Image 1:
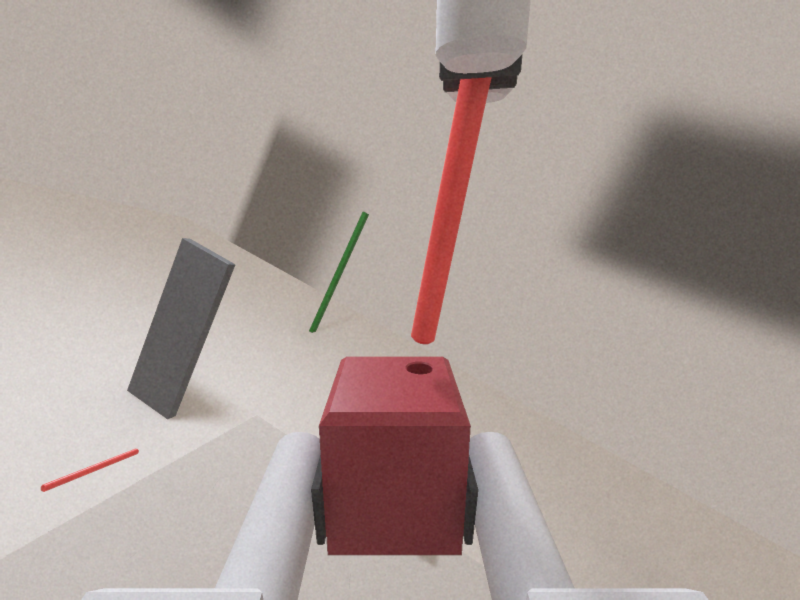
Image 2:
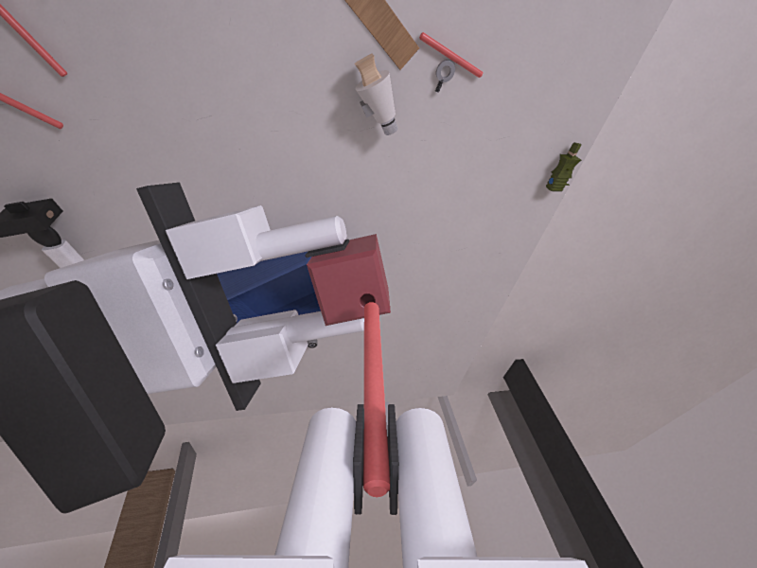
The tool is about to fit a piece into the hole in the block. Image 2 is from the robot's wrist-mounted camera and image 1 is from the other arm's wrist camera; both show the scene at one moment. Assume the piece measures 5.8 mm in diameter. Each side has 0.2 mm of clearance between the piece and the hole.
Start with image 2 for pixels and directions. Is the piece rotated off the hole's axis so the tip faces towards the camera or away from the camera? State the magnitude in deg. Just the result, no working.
9° towards

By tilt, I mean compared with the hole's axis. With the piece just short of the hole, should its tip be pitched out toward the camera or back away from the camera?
Back away from the camera
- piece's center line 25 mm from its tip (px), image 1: [443, 235]
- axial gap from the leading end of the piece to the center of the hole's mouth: 6.2 mm
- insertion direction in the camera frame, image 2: [0.01, -0.35, 0.94]
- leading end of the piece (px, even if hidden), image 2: [371, 307]
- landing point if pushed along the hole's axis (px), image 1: [421, 364]
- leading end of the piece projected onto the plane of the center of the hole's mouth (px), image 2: [371, 301]
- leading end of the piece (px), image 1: [422, 340]
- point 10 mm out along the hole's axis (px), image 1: [420, 328]

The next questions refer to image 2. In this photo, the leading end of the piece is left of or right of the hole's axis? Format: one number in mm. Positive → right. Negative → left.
1.8

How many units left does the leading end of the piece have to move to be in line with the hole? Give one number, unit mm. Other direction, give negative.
1.8
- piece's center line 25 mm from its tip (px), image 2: [372, 348]
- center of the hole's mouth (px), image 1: [419, 367]
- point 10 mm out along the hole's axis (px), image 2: [366, 310]
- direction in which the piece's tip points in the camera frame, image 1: [-0.17, 0.94, 0.28]
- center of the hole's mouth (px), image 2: [367, 301]

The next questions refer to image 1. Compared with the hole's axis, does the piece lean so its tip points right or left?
left

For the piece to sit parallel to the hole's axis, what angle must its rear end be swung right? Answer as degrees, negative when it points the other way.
-10
